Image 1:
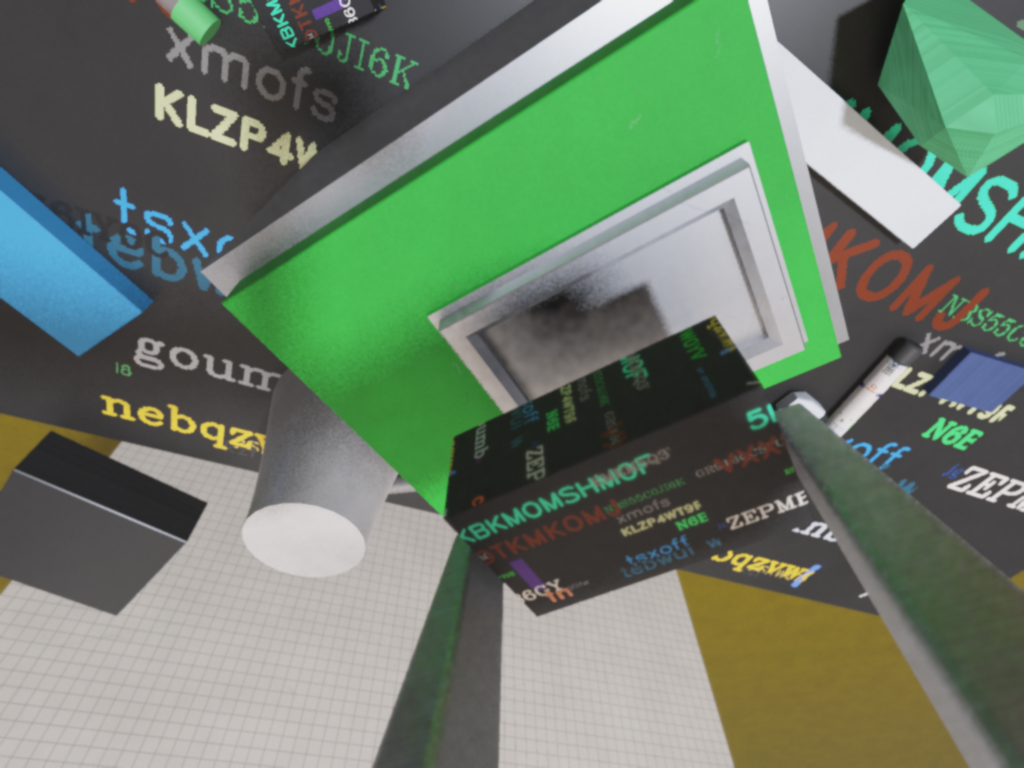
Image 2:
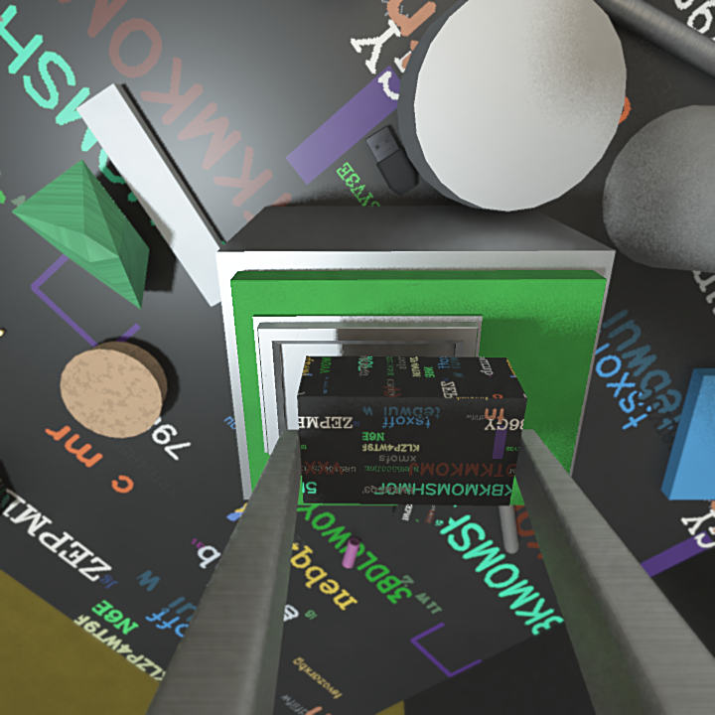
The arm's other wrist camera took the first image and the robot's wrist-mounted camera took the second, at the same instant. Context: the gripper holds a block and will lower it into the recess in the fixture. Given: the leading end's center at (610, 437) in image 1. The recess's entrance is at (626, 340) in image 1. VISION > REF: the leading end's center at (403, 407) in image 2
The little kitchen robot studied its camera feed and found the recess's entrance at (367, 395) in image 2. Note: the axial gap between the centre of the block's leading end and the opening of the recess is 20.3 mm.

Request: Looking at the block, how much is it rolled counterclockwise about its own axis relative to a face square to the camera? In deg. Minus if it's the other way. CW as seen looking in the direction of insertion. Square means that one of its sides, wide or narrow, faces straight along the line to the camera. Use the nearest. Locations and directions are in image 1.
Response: 14
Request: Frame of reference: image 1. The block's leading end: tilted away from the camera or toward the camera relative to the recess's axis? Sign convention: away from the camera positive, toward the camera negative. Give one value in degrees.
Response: 3
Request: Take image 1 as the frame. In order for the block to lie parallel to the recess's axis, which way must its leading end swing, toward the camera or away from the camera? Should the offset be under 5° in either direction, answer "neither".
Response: neither
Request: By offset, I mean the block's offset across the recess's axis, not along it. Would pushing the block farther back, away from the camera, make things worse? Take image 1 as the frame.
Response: Yes
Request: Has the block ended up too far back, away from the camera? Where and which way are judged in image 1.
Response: Yes
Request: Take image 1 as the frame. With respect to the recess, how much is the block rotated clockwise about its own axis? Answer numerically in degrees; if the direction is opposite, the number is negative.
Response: 0
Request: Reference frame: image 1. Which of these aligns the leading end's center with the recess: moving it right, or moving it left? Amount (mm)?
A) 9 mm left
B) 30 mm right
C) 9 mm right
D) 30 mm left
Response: C
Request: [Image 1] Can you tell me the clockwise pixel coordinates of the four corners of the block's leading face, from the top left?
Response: (453, 436), (714, 314), (766, 439), (532, 530)
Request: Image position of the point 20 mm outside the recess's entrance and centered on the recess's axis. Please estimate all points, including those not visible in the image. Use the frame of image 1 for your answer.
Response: (645, 396)
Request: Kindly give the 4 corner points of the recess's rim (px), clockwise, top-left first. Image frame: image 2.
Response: (278, 346), (456, 346), (449, 439), (284, 440)
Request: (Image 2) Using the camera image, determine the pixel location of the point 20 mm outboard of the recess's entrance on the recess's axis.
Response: (368, 426)
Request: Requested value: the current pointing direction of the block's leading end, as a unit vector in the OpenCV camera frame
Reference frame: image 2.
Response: [0.02, -0.46, 0.89]
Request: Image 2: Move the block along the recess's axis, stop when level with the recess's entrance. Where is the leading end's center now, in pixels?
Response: (398, 377)
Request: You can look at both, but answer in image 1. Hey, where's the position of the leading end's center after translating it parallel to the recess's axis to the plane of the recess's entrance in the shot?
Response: (596, 379)
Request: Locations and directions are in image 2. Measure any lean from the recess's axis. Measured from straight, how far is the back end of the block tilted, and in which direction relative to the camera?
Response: 3°, away from the camera
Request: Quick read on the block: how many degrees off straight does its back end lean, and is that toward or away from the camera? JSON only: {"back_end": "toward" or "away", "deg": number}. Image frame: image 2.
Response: {"back_end": "away", "deg": 3}
